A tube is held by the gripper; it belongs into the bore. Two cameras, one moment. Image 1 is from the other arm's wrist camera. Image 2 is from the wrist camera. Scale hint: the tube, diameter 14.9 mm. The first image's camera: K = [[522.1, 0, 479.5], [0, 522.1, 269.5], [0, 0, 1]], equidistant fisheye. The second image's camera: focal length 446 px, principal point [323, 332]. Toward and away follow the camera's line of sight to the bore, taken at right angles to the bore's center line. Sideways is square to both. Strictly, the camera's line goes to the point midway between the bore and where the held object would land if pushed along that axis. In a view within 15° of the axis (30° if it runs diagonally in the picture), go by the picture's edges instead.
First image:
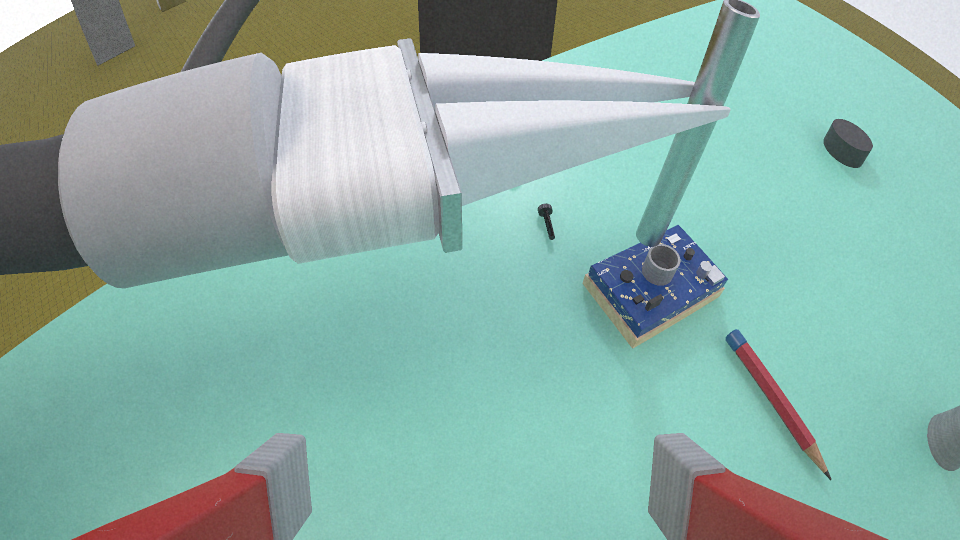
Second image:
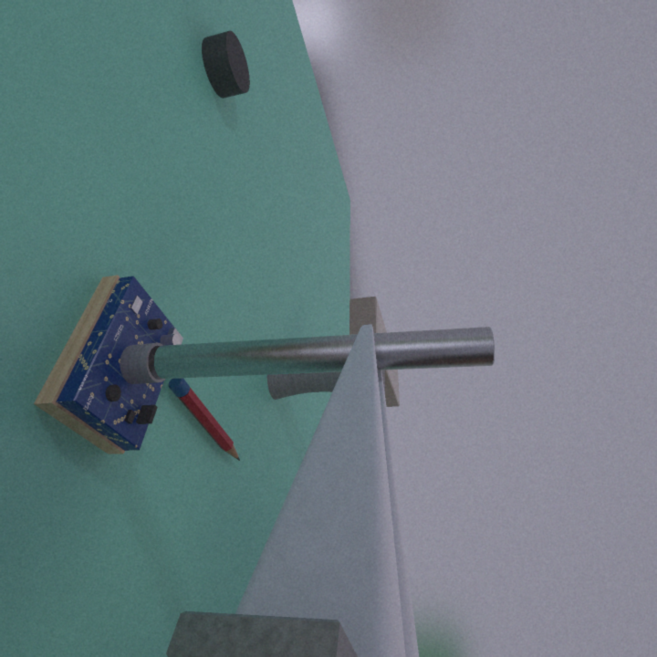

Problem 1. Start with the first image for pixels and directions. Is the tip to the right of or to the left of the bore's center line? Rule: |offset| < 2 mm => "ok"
left

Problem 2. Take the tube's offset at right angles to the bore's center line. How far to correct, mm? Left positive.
-13 mm

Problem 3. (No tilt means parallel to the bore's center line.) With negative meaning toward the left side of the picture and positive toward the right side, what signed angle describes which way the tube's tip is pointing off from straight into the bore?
-2°

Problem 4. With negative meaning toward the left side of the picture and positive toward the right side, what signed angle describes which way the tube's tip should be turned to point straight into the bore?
+2°

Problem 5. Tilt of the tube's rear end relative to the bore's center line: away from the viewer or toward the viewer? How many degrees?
toward, 2°

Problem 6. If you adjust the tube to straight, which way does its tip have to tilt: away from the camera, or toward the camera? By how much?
Toward the camera, 2 degrees
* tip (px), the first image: [648, 235]
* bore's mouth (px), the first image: [664, 257]
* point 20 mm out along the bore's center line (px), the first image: [675, 233]
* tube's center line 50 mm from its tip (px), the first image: [677, 170]
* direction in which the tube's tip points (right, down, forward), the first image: [-0.04, 0.57, 0.82]
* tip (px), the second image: [163, 362]
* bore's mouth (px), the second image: [158, 362]
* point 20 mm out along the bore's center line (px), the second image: [196, 359]
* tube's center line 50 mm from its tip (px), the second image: [270, 356]
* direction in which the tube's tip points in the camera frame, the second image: [-0.97, 0.06, 0.22]
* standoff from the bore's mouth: 11 mm
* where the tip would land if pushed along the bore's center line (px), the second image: [141, 363]
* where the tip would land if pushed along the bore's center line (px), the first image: [643, 249]
